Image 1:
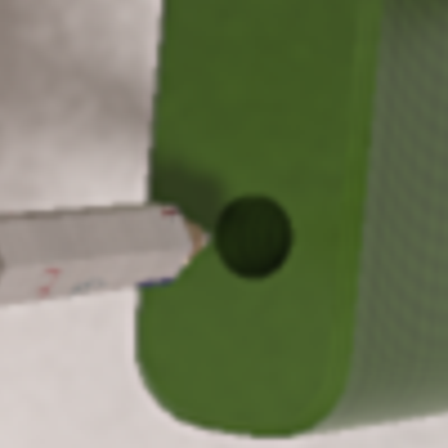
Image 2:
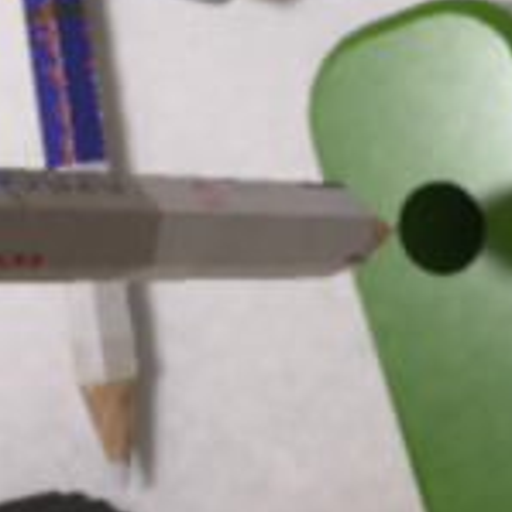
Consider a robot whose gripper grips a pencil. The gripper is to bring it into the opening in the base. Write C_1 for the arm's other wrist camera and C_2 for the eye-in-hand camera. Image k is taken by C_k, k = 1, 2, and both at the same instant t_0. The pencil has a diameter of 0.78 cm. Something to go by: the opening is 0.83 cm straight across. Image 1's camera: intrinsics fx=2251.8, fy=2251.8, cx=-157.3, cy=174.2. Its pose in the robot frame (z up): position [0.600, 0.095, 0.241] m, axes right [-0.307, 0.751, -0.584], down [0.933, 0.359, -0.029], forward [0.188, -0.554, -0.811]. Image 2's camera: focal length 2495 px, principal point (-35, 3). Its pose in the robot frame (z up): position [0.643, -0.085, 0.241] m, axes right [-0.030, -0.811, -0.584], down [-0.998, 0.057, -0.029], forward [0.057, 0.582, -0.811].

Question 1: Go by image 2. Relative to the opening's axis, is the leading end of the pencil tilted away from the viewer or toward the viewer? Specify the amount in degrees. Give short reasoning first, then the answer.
Leading end at (390, 232)
50 mm back along its center line: (42, 226)
If it were straight, that would be at (53, 266)
The difference has a component of 6.9 px away from the viewer
At about 12.49 px/mm, that's 6.9 / 12.49 = 0.6 mm
Its tail end leans asin(0.6 / 50) = 1° that way, so its leading end points toward the viewer
So: 1 deg toward
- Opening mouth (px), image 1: (253, 236)
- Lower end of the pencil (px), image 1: (205, 237)
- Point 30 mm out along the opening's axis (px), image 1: (98, 234)
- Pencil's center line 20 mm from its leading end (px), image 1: (97, 248)
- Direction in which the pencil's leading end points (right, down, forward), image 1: [0.59, -0.03, 0.81]
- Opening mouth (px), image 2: (441, 228)
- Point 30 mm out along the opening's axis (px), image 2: (271, 245)
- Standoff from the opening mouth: 9.9 mm
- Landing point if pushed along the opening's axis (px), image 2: (441, 226)
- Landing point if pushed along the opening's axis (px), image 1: (252, 237)

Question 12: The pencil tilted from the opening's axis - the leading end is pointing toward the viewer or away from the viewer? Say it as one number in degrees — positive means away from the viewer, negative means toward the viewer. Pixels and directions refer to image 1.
0

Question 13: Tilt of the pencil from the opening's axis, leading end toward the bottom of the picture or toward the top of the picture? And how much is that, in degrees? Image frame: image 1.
3 deg up

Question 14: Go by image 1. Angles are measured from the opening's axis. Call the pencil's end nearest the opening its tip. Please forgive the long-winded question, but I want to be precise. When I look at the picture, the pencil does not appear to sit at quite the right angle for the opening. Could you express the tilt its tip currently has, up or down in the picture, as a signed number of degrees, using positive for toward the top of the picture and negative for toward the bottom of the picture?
+3°
